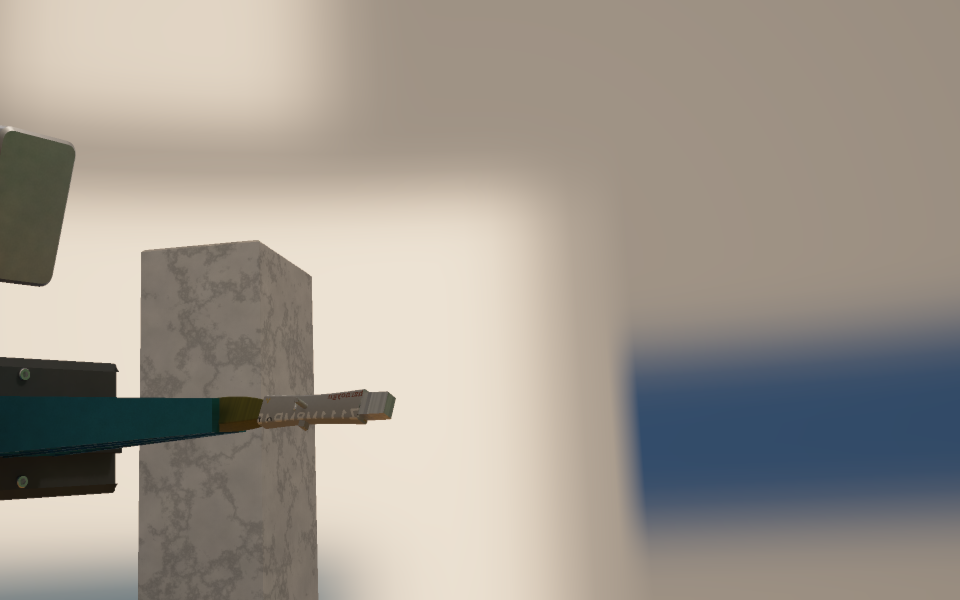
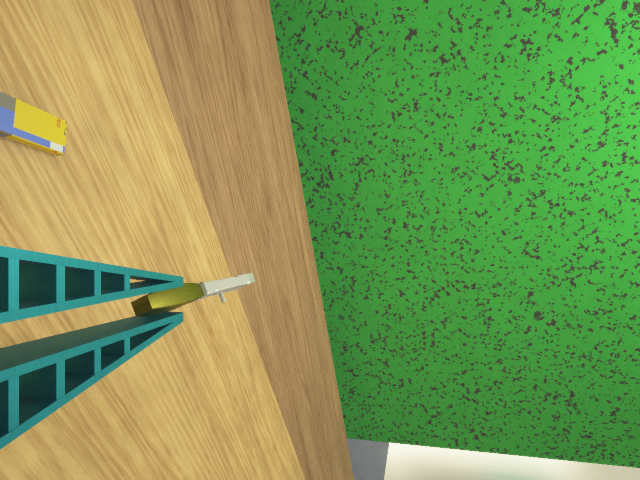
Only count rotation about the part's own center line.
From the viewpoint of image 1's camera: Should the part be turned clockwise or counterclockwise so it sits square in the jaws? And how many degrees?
counterclockwise, 24.0 deg
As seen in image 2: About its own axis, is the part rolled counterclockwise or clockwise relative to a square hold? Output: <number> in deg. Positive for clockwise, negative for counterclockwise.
-24.0
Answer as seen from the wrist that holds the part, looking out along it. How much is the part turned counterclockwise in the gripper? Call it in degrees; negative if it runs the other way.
24.0
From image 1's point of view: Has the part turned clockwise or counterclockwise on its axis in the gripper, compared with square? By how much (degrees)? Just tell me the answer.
clockwise, 24.0 deg
